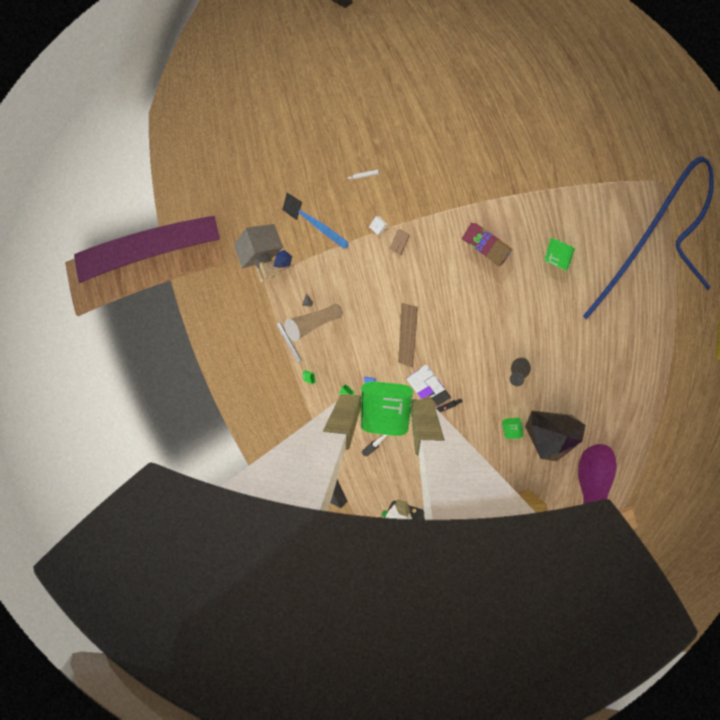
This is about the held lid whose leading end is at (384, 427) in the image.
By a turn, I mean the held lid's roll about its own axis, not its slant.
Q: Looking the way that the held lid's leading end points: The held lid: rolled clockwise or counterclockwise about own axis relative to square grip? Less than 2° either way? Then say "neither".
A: Clockwise
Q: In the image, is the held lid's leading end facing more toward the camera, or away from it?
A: Away
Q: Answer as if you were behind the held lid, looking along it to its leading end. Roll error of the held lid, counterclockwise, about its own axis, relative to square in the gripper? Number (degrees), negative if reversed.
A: -4
